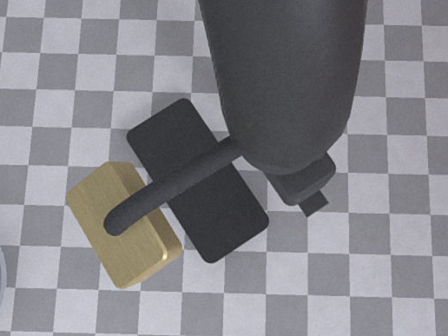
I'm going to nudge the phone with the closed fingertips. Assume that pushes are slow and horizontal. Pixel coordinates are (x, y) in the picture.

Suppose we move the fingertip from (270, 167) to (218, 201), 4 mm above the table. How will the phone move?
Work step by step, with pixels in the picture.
In the picture, it goes mostly left.
The center of mass is at (197, 179).
The push's line passes below the center of mass.
Pushing left, below the center of mass, turns it clockwise.
Answer: It slides, and turns clockwise by about 20° (seen from above).
